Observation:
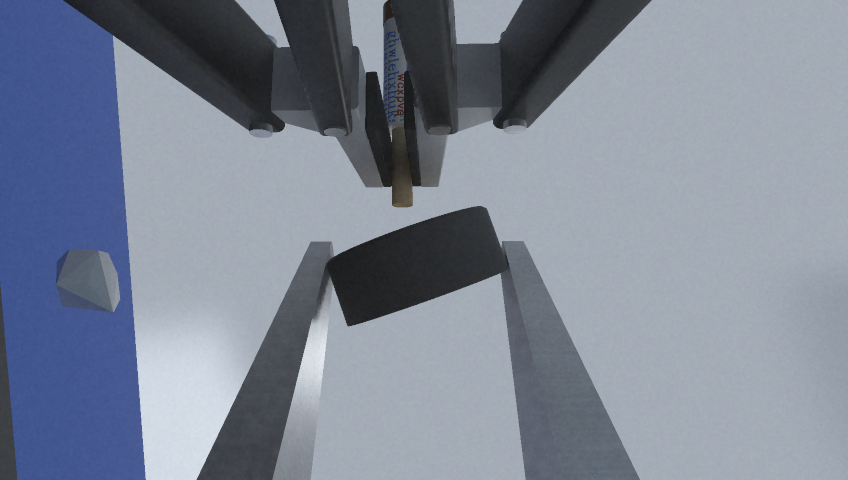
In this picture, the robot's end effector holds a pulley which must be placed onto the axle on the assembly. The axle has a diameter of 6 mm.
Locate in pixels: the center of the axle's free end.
[402, 205]
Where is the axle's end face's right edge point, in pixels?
[412, 205]
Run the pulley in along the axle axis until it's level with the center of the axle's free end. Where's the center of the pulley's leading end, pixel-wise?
[406, 197]
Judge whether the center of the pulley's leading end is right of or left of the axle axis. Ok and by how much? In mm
right, 1.1 mm
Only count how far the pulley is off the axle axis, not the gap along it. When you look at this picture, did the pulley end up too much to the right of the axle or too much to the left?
right
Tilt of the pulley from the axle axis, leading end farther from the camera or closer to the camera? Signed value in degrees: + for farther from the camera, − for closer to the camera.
-5
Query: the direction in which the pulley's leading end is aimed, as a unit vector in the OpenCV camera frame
[-0.34, -0.94, 0.06]
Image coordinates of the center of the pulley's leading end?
[406, 234]
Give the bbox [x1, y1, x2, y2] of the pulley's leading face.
[325, 204, 485, 263]
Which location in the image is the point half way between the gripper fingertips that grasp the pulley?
[417, 251]
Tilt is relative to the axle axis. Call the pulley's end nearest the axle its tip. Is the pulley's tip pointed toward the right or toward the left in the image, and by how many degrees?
Toward the left, 19°
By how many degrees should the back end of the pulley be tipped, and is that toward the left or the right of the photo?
19°, toward the left.
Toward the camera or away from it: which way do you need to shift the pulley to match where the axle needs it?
Away
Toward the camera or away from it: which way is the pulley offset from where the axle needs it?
Toward
